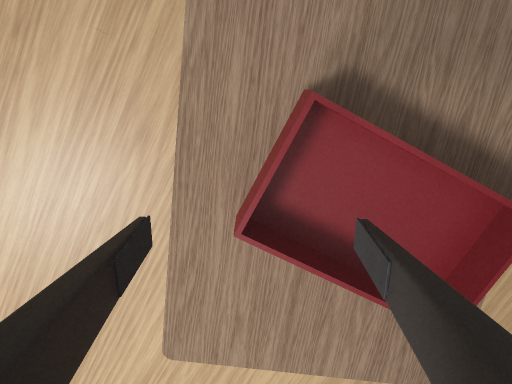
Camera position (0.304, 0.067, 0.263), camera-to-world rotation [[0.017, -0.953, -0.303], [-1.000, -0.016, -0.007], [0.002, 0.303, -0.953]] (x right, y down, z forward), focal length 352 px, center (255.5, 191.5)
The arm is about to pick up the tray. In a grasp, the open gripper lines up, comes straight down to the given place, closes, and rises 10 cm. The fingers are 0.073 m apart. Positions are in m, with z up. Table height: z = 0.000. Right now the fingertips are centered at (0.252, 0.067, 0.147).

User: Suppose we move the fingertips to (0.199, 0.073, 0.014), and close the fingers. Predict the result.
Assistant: It's held firmly, and lifts cleanly.

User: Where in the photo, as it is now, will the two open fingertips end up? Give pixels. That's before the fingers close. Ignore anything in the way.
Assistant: (196, 222) and (292, 224)

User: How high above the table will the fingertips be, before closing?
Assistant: 0.014 m
